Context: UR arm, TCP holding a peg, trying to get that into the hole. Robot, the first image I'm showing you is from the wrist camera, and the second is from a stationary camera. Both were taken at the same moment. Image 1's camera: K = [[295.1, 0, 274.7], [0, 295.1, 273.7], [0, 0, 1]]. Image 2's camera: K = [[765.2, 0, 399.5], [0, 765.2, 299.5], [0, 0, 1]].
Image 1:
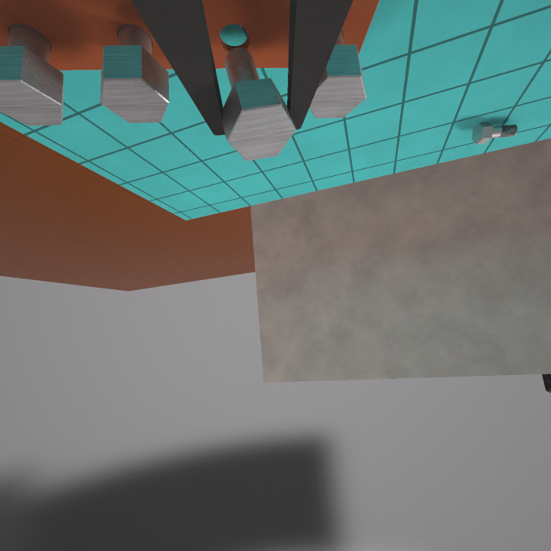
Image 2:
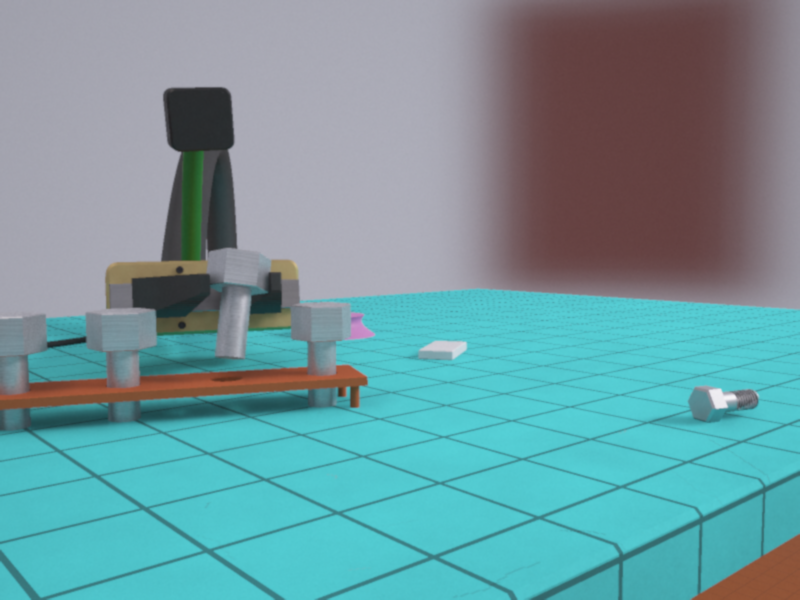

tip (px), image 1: (238, 63)
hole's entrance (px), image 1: (234, 39)
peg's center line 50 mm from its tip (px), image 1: (260, 131)
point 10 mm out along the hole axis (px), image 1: (235, 56)
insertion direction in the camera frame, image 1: [-0.09, -0.98, 0.18]
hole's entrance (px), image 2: (226, 378)
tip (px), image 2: (229, 357)
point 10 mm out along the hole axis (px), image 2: (226, 359)
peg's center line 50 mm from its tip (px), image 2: (240, 260)
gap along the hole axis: 11.0 mm
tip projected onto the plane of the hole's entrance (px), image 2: (230, 379)
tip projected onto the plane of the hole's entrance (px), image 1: (237, 45)
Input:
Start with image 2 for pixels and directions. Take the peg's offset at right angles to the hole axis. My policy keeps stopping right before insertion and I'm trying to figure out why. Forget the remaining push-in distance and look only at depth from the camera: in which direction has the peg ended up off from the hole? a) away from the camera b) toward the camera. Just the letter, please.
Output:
b
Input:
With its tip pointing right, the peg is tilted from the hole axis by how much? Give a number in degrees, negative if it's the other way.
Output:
-7
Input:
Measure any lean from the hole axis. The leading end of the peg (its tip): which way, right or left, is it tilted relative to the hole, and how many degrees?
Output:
Left, 7°
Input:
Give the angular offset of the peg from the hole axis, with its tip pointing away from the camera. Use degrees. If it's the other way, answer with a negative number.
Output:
-14
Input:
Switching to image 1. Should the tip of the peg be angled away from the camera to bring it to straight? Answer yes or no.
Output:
no
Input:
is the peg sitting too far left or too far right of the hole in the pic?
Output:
too far right
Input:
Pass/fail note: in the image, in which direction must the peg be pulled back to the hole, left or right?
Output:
Left
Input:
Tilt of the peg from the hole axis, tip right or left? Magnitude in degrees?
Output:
left, 9 deg
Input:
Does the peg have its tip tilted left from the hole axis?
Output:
yes
